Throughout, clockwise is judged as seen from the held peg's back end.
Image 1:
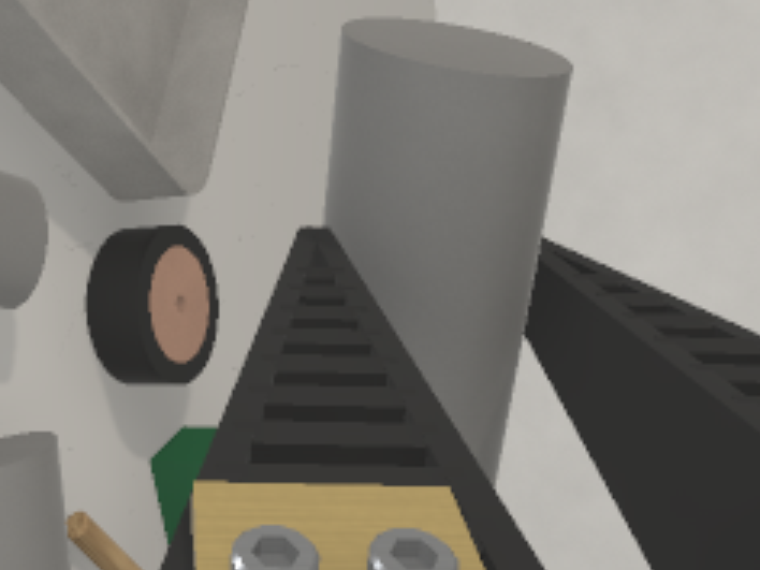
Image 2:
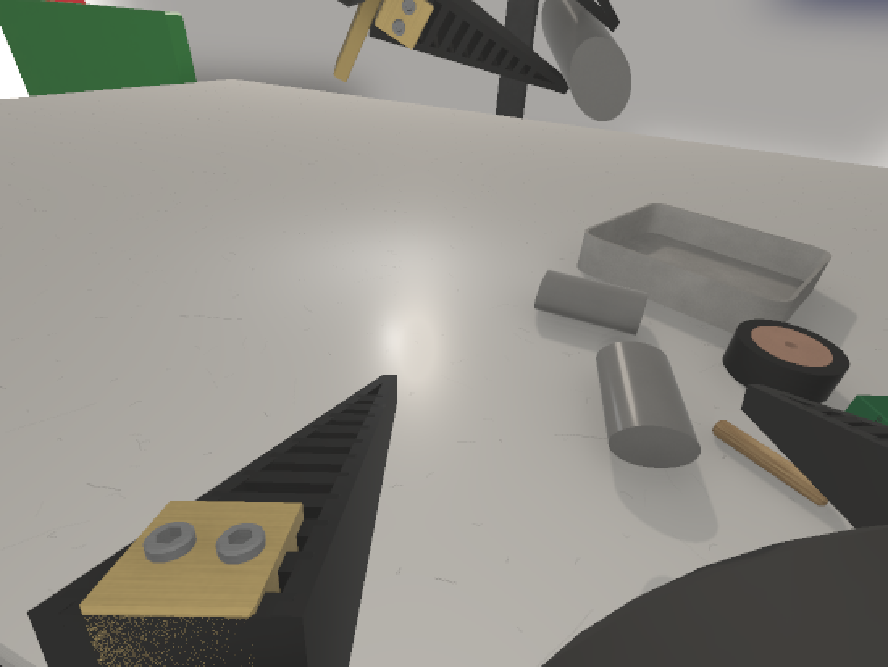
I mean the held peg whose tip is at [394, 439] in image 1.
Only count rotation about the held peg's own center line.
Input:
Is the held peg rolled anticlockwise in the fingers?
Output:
Yes

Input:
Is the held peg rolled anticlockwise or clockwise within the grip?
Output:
Anticlockwise

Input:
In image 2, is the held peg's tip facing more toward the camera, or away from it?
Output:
Toward
